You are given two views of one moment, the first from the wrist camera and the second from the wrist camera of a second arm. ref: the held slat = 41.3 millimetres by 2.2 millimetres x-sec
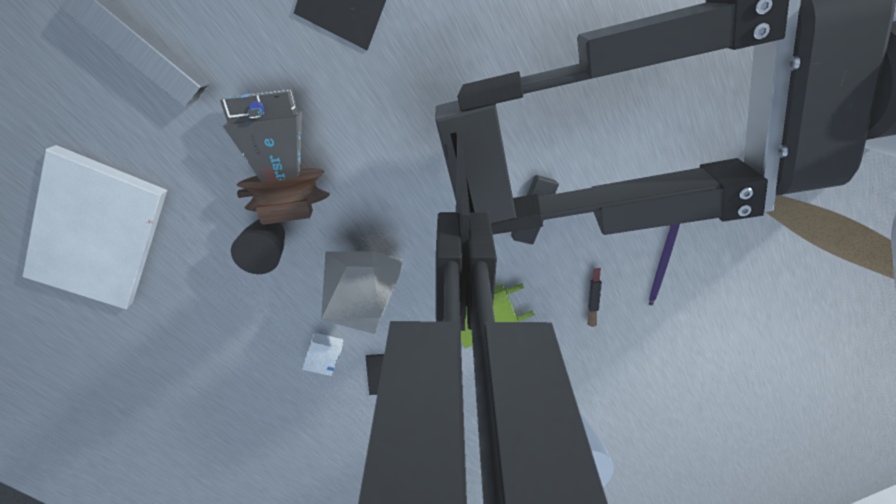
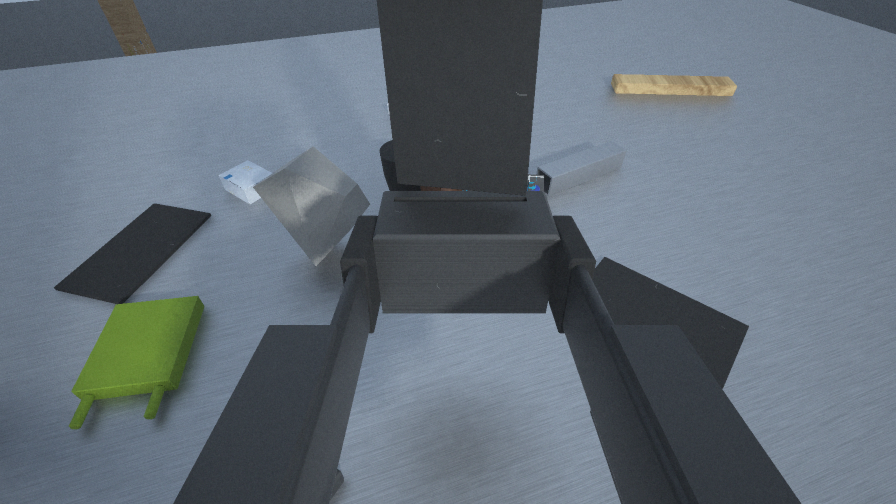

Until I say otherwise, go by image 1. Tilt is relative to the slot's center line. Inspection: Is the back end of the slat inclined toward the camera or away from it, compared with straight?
The back end is inclined 2° away from the camera.

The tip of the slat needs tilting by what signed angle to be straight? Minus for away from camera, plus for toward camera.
-2°

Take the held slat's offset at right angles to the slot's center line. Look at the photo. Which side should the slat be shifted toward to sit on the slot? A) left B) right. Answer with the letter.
B

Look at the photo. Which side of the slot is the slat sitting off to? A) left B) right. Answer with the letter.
A

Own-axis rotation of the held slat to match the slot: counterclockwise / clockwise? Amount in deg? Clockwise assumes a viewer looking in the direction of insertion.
counterclockwise, 14 degrees

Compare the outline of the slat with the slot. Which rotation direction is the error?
Clockwise
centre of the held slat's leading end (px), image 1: x=458, y=182
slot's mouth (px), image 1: x=463, y=178
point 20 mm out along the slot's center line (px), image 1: x=466, y=195
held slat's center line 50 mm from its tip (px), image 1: x=461, y=238
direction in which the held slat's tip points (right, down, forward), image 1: [0.00, -0.52, 0.86]
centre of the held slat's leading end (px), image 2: x=460, y=188
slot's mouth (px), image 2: x=460, y=199
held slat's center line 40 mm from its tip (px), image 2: x=457, y=52
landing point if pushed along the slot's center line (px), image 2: x=460, y=195
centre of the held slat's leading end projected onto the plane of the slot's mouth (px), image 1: x=458, y=180
